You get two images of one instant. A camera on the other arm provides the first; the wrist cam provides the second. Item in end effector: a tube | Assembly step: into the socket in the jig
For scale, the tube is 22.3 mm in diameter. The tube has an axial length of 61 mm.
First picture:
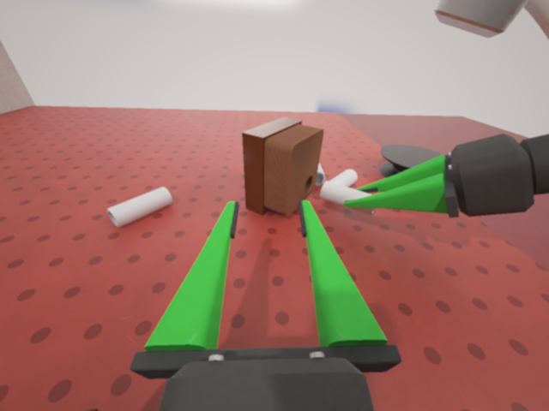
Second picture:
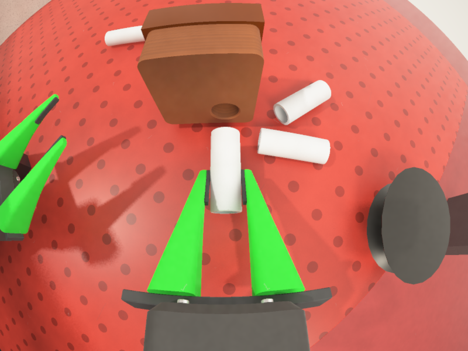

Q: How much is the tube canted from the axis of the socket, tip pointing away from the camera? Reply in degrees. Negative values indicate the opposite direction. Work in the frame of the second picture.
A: 0
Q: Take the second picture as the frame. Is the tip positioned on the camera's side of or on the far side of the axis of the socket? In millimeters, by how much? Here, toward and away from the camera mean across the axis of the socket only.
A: 0 mm
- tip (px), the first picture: (323, 189)
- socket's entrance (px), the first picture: (308, 185)
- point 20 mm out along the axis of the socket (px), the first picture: (323, 189)
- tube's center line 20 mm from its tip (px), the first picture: (339, 195)
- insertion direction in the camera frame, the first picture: [-0.85, -0.34, 0.41]
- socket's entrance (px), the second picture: (225, 111)
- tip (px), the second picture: (225, 133)
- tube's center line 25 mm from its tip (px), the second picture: (225, 164)
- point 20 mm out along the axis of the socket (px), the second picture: (225, 133)
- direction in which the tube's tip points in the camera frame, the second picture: [-0.02, -0.97, 0.26]
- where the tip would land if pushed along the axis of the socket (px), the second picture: (225, 111)
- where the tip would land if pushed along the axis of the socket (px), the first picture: (308, 185)
